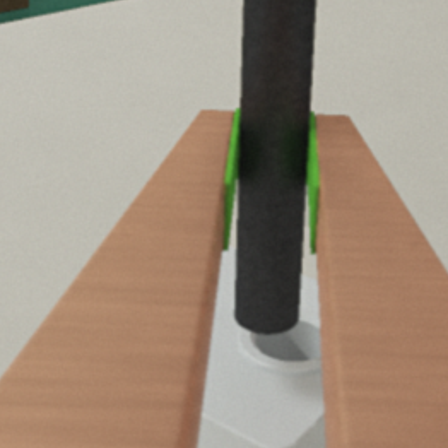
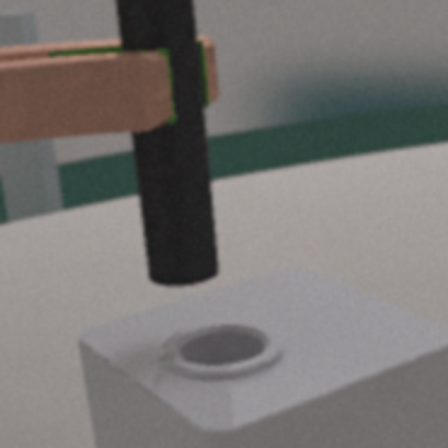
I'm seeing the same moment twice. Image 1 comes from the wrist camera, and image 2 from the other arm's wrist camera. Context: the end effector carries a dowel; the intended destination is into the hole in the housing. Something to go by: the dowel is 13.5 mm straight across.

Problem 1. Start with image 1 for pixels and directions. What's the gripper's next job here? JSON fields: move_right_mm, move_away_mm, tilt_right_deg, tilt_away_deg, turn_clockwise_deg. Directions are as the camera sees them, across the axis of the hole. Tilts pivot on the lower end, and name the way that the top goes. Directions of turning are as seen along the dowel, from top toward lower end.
{"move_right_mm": 5.4, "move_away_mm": 9.3, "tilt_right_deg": 0, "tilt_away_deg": 0, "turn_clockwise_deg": 0}

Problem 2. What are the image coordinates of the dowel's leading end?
(266, 315)

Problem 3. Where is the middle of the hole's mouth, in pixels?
(291, 336)

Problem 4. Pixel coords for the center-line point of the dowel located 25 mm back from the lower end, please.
(271, 205)

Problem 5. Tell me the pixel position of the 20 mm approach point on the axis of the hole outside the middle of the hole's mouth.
(295, 255)

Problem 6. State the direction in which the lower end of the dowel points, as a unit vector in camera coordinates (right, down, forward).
[-0.04, 0.94, 0.33]

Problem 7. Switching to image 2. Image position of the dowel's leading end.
(183, 274)

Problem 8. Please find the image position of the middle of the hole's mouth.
(221, 344)

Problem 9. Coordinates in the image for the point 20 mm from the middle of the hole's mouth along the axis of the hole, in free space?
(212, 241)

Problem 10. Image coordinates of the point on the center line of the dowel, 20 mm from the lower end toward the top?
(173, 172)

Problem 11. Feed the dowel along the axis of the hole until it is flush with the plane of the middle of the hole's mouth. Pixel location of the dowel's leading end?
(189, 327)

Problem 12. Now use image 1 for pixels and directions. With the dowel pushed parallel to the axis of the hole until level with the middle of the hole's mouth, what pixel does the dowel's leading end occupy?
(264, 361)

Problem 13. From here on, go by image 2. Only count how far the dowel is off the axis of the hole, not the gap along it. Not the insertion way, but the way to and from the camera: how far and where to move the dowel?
9.0 mm closer to the camera

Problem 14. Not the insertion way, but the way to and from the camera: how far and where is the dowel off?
9.0 mm too far from the camera
